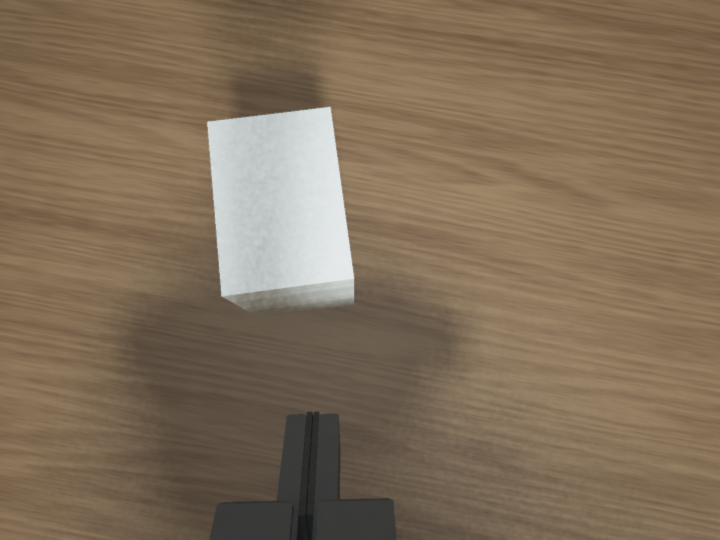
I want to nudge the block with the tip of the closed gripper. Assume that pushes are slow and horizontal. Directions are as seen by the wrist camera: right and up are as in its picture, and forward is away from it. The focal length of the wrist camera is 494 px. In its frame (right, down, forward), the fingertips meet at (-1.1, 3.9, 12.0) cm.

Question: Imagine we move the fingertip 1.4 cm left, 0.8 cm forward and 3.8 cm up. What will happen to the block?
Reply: It slides, and turns clockwise by about 10° (seen from above).

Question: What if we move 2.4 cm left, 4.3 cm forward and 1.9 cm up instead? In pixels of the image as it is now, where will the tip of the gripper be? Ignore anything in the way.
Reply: (255, 330)

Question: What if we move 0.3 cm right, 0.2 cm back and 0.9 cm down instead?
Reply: (328, 467)

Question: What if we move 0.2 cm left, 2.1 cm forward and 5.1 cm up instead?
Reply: (315, 226)

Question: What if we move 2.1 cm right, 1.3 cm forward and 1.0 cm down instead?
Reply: (396, 452)

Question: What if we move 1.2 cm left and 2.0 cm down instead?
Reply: (266, 509)

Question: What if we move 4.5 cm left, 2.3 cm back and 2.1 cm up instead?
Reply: (75, 359)

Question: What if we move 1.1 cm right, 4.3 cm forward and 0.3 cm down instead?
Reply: (359, 397)

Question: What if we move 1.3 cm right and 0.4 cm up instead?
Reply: (367, 411)
